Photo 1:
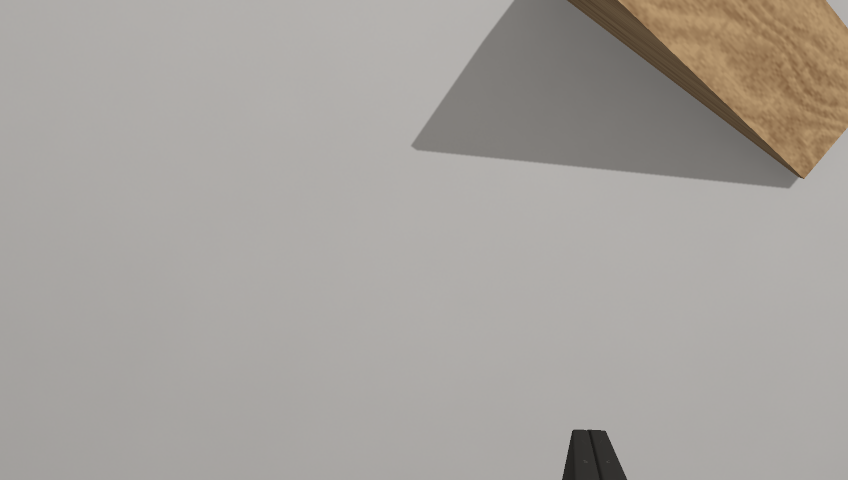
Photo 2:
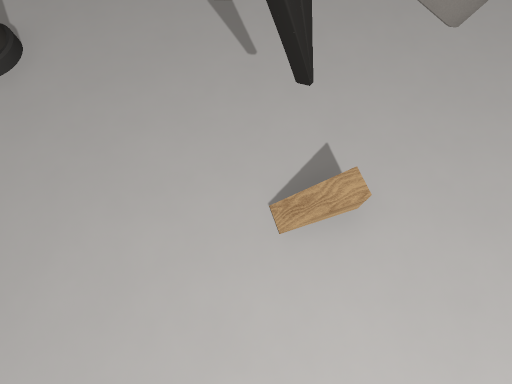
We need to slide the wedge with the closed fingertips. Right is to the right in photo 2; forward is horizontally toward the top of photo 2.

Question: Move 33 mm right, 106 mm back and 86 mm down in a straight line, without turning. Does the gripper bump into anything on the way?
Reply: Yes.
